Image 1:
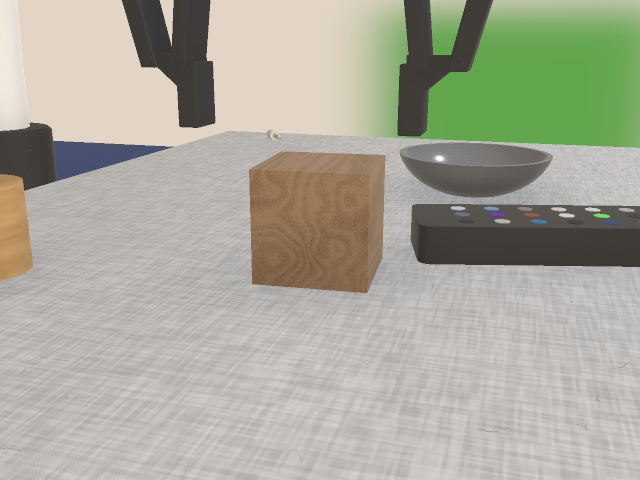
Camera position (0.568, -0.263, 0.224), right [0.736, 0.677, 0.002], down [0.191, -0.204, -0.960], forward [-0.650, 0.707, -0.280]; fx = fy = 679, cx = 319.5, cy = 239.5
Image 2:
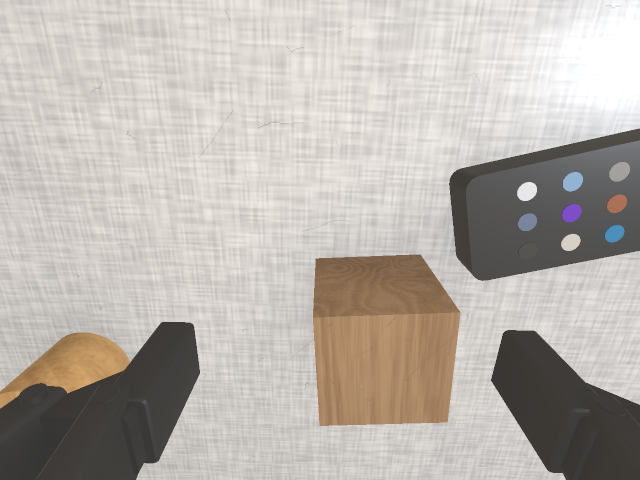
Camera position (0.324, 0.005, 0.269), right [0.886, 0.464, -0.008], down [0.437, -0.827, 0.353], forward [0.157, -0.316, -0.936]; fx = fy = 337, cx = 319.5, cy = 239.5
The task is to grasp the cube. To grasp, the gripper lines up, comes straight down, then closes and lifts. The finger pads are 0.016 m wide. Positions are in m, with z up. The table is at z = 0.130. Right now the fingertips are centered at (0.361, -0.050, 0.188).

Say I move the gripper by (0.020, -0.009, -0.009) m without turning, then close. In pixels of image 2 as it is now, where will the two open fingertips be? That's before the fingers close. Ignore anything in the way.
(253, 374) and (514, 380)

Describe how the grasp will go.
The fingers miss it, and close on air.

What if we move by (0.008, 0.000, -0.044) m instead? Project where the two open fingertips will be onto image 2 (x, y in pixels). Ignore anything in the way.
(252, 287) and (461, 292)

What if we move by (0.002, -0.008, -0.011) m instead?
(207, 348) and (470, 355)

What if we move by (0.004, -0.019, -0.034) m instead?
(219, 331) and (434, 336)

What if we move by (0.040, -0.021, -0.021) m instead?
(294, 391) and (519, 397)
